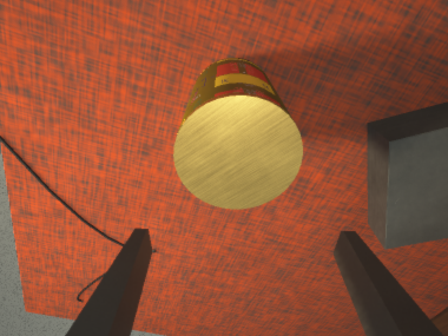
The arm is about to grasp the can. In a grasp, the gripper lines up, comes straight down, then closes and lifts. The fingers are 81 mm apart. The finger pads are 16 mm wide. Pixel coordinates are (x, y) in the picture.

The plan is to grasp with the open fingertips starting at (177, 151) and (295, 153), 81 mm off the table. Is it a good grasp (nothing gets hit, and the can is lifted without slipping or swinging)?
Yes
